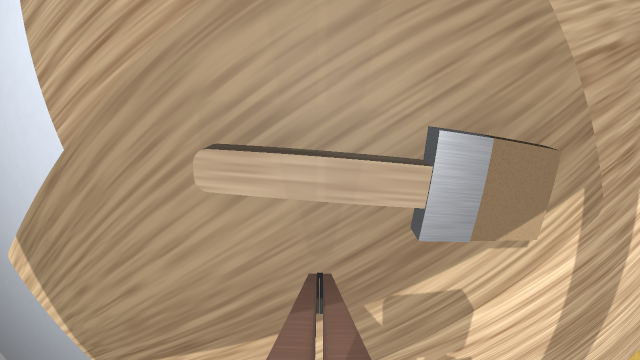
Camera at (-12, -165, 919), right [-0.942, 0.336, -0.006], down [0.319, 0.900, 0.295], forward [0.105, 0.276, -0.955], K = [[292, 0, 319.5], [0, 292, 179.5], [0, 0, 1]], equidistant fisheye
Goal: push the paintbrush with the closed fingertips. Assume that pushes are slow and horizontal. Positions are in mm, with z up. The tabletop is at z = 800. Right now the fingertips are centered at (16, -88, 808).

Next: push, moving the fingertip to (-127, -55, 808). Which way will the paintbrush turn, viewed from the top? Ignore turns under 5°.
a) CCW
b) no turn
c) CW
b

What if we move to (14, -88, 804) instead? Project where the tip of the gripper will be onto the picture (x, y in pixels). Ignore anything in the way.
(324, 271)

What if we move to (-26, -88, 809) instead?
(409, 253)
